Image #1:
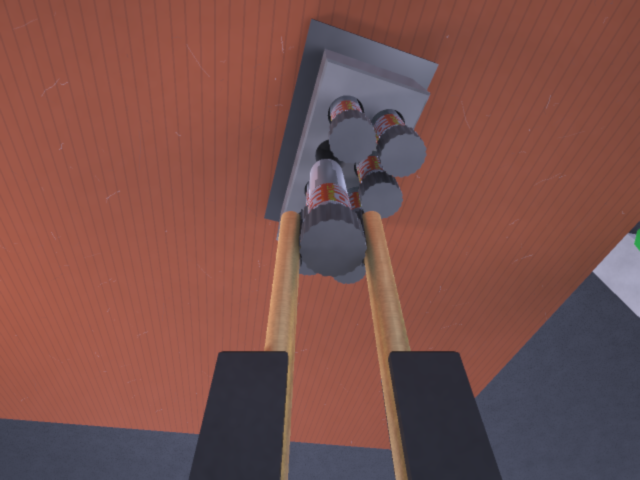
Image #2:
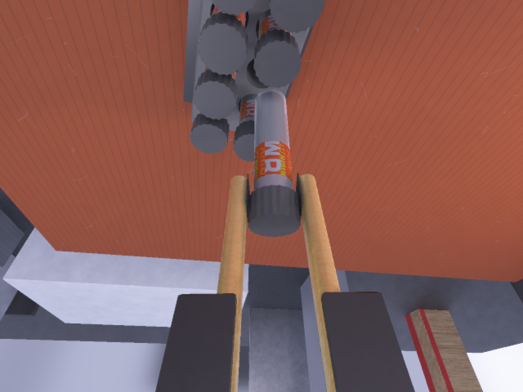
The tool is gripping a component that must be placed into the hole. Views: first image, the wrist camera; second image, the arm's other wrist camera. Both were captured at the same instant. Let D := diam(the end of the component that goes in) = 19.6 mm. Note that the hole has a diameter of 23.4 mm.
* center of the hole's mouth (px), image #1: [332, 155]
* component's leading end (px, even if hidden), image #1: [326, 174]
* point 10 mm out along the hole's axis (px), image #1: [332, 161]
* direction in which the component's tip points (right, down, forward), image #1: [0.00, -0.48, 0.88]
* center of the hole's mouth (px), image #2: [262, 73]
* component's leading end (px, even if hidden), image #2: [270, 100]
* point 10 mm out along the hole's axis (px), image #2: [262, 80]
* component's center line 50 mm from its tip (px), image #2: [272, 162]
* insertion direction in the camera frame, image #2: [0.00, -0.77, 0.64]
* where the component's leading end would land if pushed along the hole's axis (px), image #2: [269, 75]
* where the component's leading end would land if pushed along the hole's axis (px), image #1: [325, 153]
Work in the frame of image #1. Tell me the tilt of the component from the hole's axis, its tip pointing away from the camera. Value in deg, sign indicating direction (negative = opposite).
7
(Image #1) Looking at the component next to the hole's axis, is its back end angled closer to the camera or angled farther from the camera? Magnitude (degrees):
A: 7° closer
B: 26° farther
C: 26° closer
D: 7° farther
A
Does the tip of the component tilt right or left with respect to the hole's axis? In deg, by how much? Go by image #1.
left, 1°
